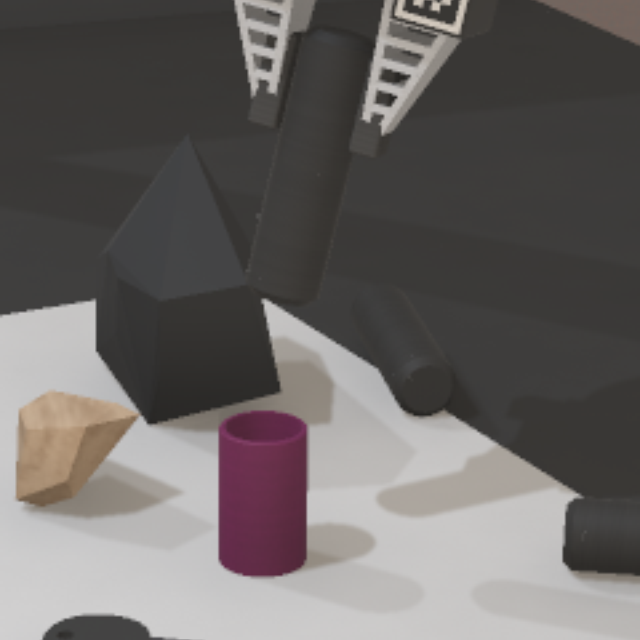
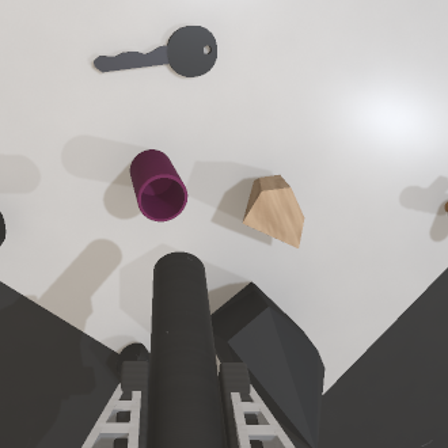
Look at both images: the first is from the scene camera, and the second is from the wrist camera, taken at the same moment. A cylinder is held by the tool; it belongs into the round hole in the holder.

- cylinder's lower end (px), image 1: (280, 296)
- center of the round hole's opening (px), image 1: (263, 426)
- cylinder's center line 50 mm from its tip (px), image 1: (330, 88)
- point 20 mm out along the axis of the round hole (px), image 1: (264, 345)
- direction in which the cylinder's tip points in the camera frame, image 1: [-0.25, 0.93, 0.25]
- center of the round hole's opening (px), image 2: (162, 198)
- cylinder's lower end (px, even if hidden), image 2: (179, 268)
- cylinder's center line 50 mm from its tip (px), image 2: (185, 426)
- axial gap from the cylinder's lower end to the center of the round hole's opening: 27 mm
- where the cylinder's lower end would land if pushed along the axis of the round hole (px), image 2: (165, 229)
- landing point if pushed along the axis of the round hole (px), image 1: (278, 405)
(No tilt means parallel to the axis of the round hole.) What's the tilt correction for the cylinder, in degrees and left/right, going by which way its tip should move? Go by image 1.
12° right
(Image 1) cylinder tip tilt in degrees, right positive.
-12
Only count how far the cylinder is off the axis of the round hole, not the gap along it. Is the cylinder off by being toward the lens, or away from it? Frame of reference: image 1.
Away from the lens, 13 mm.
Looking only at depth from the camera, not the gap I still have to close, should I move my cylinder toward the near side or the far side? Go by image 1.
Toward the near side.
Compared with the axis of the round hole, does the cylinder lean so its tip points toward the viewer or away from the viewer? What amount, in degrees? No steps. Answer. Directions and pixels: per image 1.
toward, 6°
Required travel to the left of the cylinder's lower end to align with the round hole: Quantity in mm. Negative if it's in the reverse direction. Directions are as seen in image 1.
3
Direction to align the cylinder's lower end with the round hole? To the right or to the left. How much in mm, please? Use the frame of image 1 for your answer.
left, 3 mm
